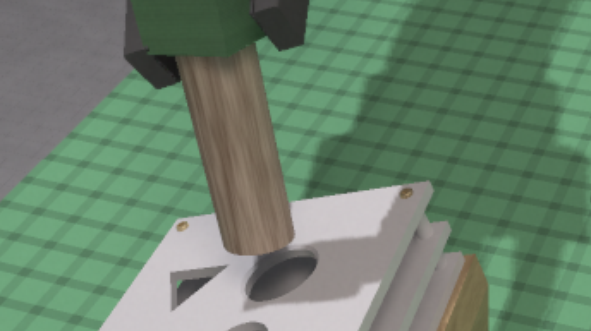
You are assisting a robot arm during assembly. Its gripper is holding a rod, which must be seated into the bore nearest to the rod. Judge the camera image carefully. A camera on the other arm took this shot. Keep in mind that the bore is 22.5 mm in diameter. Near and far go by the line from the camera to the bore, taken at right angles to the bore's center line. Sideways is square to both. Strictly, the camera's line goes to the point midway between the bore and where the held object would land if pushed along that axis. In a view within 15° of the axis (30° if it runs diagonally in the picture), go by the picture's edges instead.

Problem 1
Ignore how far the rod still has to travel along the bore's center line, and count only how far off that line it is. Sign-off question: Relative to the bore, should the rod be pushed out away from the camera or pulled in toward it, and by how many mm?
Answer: Out away from the camera, 2.0 mm

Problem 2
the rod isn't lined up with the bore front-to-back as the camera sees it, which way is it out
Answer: forward, toward the camera

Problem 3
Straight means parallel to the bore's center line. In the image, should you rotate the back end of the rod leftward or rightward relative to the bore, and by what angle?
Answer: Leftward, 17°

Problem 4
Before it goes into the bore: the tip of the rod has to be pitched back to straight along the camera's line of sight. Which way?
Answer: Away from the lens

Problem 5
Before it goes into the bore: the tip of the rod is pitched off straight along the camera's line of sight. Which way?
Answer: Toward the lens

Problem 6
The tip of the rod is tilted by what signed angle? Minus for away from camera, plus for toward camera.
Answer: +2°
